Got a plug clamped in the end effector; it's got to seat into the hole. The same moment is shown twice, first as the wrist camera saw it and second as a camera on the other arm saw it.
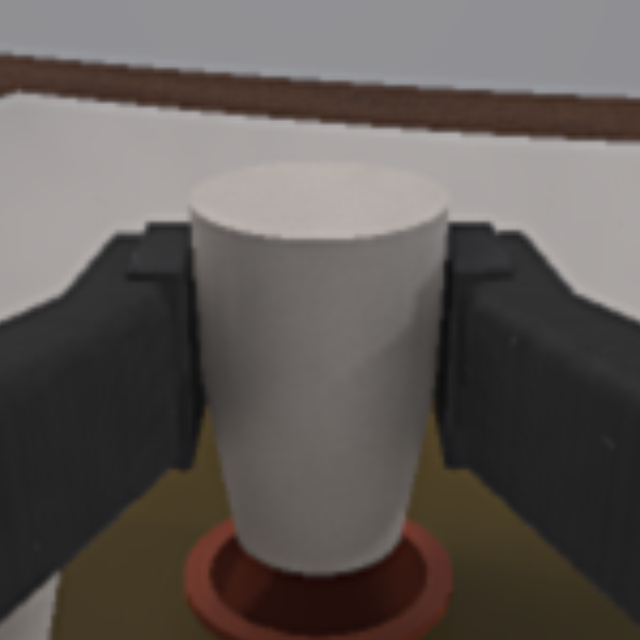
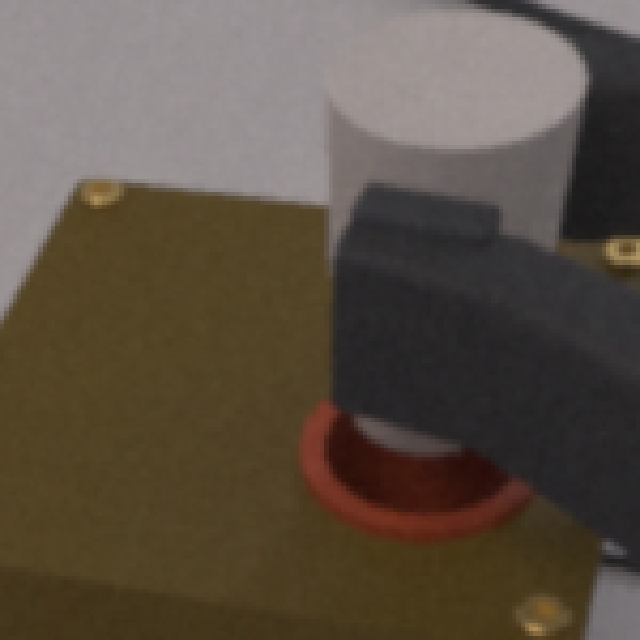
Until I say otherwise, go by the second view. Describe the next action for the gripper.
It's lined up and straight, so push it straight in.
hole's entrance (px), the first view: (318, 570)
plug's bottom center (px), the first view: (318, 526)
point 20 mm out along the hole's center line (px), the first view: (319, 436)
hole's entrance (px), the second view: (423, 446)
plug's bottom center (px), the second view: (427, 403)
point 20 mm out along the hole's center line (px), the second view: (434, 316)
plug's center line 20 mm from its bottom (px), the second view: (439, 265)
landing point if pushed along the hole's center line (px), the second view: (423, 446)
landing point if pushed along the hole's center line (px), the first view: (318, 570)
